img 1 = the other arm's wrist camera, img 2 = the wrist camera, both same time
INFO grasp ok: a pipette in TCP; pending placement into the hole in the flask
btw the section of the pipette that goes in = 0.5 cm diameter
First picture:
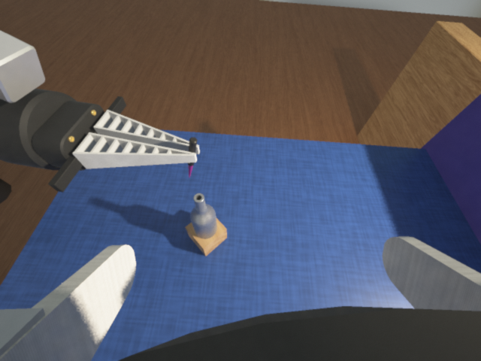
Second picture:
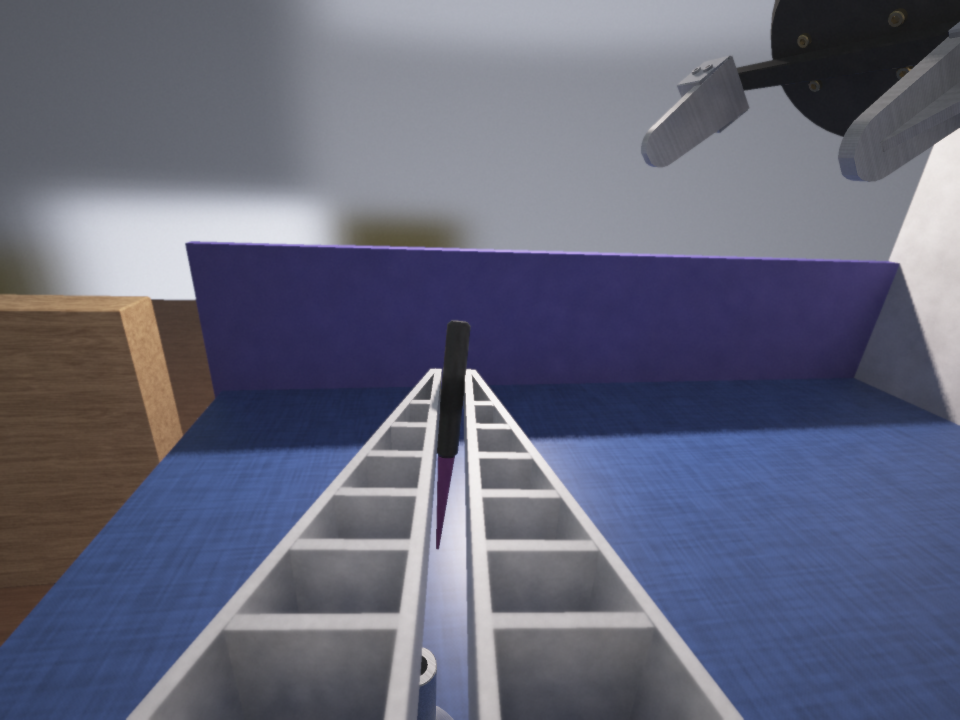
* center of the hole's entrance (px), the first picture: (198, 197)
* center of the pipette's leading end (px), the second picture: (437, 548)
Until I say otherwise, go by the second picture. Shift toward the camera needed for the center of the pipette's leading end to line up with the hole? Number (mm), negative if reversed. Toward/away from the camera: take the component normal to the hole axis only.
-2.7
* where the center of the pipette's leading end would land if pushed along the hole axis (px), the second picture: (435, 672)
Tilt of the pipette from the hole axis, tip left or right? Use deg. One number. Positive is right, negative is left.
-4
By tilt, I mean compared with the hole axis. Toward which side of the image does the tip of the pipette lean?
Left
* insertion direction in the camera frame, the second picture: [-0.05, 0.93, 0.38]
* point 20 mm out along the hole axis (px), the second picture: (416, 625)
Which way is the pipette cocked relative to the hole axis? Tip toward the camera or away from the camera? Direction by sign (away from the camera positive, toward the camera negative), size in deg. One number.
-13
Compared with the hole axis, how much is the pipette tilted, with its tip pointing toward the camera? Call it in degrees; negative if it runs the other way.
13
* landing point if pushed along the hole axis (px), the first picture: (195, 201)
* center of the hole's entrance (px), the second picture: (416, 665)
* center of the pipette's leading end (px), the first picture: (189, 177)
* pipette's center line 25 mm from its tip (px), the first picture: (190, 166)
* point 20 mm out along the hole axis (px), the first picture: (196, 189)
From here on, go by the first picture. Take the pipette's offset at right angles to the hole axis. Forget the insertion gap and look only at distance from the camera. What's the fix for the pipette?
Move it away from the camera.
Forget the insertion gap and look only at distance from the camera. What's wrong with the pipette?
Too close to the camera.
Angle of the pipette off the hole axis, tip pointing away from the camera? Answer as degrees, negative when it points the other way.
9
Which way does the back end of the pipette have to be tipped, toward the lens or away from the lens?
Away from the lens
